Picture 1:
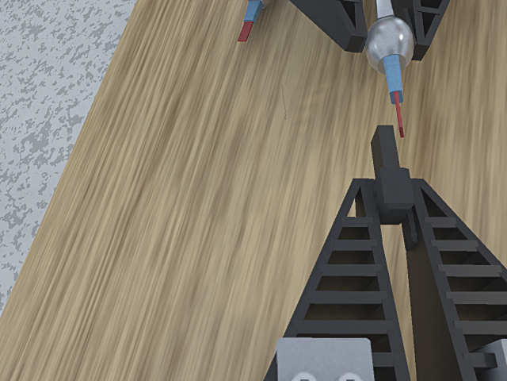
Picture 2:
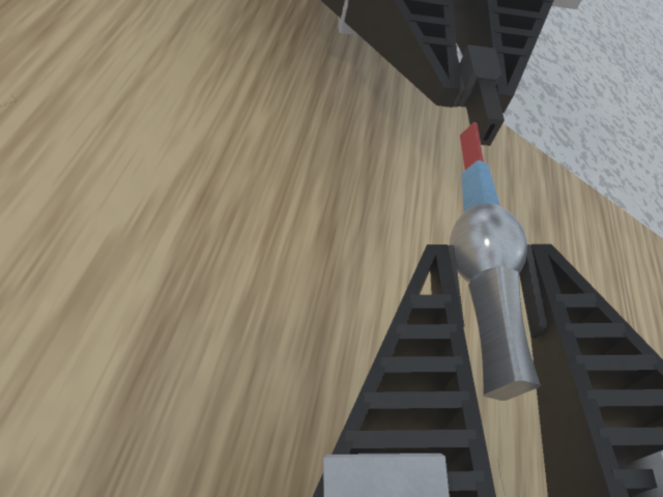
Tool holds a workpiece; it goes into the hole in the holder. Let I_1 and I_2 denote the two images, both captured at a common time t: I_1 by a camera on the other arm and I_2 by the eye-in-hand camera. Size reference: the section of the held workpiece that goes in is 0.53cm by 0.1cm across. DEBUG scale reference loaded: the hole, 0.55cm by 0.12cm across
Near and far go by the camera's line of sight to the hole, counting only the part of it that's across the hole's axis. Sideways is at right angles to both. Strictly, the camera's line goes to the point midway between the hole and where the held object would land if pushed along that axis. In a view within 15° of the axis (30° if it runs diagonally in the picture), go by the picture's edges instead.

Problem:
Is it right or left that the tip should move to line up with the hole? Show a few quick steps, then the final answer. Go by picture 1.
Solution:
Tip at (401, 132), hole at (381, 134)
Gap along the axis ≈ 0.2 mm
Pushed straight in, it lands at (401, 133)
Its miss has a component of 20.1 px right
Scale that way ≈ 3.98 px/mm
Offset = 20.1 / 3.98 = 5.1 mm
=> Left
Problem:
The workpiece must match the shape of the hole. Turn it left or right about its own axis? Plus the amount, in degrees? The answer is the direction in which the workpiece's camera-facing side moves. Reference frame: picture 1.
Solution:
21° right
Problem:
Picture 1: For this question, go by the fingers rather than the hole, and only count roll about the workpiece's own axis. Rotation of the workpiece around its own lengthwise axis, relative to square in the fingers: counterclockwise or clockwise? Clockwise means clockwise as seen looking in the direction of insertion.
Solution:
Clockwise
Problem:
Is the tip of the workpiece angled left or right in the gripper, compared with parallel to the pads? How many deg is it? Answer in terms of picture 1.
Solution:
1° left
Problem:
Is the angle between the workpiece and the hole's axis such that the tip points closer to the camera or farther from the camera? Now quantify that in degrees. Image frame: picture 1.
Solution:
1° closer
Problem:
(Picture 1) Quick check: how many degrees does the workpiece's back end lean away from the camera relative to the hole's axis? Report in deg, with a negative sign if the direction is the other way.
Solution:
1
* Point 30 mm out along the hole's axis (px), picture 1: (368, 49)
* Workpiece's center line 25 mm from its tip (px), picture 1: (391, 61)
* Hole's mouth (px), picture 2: (489, 132)
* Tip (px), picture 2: (468, 129)
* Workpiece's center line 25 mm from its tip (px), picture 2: (483, 219)
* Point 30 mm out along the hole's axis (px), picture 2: (515, 242)
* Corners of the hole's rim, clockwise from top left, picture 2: (491, 123), (496, 124), (487, 141), (482, 140)
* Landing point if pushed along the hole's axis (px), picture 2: (468, 128)
